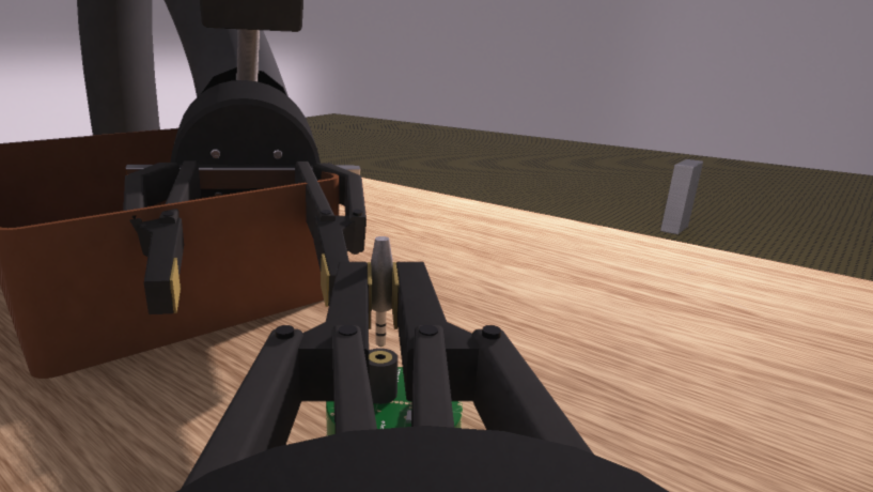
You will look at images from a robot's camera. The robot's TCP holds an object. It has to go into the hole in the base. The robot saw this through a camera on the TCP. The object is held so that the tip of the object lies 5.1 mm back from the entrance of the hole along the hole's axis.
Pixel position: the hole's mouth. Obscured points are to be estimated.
(380, 356)
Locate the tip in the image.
(380, 345)
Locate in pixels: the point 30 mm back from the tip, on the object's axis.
(381, 261)
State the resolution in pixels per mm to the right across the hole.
2.9
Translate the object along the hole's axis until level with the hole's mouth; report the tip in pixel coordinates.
(380, 358)
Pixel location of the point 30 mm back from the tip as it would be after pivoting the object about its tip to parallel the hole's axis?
(381, 261)
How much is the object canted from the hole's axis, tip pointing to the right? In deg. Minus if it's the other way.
0
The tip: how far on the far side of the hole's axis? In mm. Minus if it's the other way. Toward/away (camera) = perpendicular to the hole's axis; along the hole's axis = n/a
-0.7
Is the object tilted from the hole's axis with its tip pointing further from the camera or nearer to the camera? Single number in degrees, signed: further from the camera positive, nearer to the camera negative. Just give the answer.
0
